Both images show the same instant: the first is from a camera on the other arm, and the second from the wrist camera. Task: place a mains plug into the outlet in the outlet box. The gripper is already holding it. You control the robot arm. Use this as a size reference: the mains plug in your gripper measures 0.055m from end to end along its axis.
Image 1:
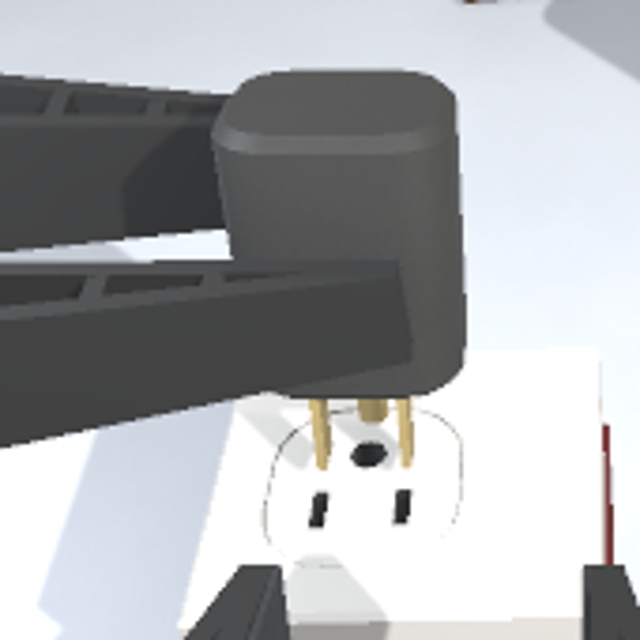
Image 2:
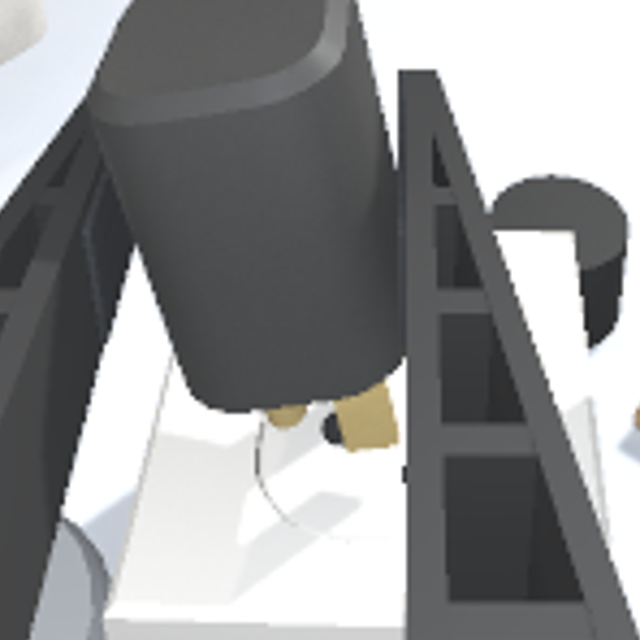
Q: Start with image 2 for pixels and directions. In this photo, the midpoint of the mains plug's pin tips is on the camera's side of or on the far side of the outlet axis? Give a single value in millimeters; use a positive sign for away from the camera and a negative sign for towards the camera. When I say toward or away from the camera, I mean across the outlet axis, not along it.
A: 1
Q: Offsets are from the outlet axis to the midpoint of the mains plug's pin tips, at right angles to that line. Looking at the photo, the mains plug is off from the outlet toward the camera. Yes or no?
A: No
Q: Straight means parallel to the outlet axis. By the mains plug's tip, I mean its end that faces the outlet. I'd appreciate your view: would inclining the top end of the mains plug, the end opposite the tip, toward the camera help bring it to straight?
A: Yes
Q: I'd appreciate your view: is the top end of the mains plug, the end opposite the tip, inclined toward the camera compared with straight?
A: No
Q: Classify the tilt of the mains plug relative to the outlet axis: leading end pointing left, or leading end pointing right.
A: right
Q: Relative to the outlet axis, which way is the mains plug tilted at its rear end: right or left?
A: left
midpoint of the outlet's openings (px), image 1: (364, 482)
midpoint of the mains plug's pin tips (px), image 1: (370, 439)
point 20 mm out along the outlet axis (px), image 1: (341, 391)
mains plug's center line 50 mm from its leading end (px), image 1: (340, 139)
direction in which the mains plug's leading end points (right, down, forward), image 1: [-0.01, 0.82, 0.57]
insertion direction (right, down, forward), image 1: [0.05, 0.69, 0.72]
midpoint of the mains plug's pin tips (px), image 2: (335, 409)
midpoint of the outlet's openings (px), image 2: (392, 428)
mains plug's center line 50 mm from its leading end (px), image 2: (234, 60)
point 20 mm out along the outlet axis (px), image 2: (391, 308)
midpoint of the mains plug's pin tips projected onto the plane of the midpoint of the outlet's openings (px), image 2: (335, 423)
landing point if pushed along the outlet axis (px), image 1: (372, 449)
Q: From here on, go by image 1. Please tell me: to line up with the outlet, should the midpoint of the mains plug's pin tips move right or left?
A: left
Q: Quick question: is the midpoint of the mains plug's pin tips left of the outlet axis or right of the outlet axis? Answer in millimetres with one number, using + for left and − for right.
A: -2
